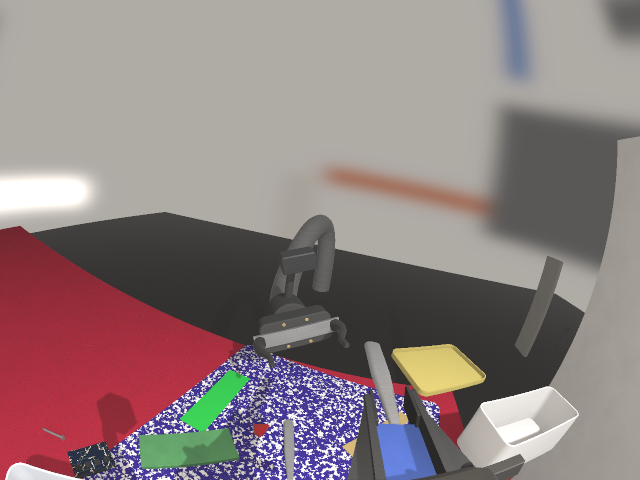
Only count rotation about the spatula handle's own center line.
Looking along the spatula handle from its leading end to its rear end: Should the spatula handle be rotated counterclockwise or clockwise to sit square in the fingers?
Clockwise

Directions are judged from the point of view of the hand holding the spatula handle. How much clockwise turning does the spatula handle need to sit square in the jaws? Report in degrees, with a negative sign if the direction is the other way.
-13

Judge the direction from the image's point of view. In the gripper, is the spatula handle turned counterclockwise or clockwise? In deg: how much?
Clockwise, 13°

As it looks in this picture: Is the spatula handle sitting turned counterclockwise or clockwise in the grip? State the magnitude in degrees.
Clockwise, 13°
